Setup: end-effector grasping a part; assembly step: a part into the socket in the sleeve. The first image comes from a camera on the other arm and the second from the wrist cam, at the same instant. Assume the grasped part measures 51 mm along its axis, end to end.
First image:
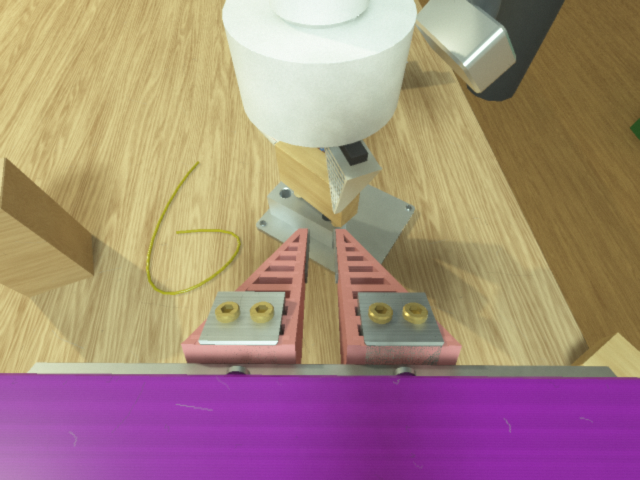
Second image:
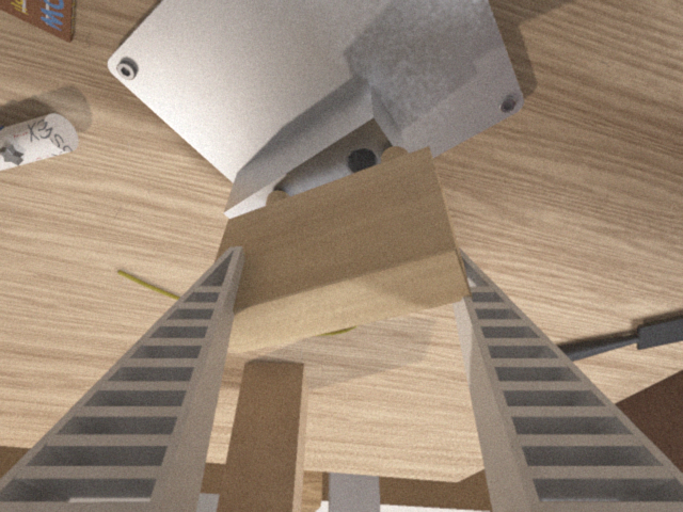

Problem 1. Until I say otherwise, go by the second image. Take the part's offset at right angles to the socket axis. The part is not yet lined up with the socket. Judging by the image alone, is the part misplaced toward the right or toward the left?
Toward the right

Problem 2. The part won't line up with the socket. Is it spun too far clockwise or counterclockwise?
It's spun 11° too far clockwise.

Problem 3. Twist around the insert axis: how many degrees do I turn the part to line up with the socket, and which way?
11°, counterclockwise

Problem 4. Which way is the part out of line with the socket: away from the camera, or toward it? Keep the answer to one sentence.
It is out of line toward the camera.

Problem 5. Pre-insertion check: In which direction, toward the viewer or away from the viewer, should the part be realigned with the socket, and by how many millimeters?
Away from the viewer, 7 mm

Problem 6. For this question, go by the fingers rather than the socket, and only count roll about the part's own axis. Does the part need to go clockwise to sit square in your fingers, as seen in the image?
Yes

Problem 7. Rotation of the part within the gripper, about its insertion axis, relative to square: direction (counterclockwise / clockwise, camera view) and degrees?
counterclockwise, 24°

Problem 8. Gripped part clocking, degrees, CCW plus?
+24°
